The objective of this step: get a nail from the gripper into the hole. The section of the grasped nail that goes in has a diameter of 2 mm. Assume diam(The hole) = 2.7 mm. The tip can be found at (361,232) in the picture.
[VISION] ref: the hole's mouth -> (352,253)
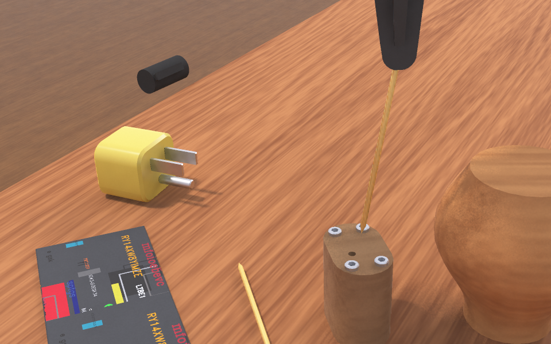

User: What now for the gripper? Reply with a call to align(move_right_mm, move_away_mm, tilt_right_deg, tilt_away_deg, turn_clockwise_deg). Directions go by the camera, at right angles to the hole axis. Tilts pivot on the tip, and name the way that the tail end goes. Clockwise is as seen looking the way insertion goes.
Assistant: align(-3.1, -0.9, -10, -11, 0)
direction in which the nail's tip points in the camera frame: [-0.15, 0.94, 0.31]
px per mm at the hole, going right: 2.9
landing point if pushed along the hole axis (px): (361,252)
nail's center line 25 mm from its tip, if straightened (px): (362,167)
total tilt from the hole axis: 14.8 deg
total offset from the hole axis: 3.2 mm
